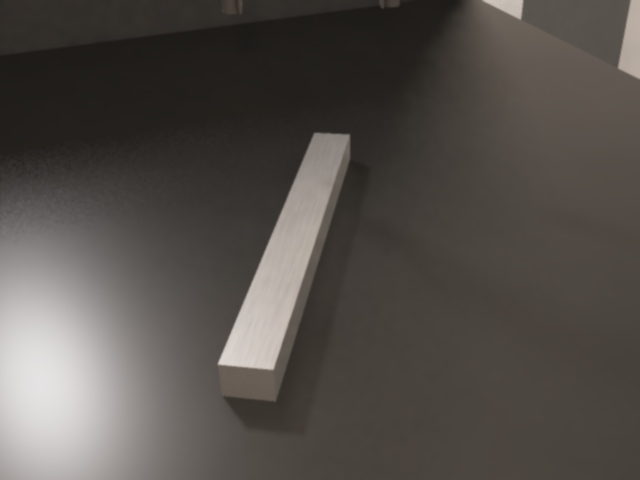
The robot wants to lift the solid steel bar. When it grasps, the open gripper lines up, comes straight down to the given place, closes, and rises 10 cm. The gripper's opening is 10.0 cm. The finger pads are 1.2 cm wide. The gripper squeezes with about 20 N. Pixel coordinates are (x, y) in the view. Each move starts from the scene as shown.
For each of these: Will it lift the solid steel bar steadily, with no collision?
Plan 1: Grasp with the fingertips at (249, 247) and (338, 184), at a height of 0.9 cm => No
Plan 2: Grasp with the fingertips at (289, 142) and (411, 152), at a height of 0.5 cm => No
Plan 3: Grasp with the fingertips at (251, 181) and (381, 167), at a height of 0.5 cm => No
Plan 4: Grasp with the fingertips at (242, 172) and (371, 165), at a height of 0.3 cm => No
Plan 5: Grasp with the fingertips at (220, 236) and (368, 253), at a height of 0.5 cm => Yes
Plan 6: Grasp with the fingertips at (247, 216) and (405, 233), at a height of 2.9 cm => No
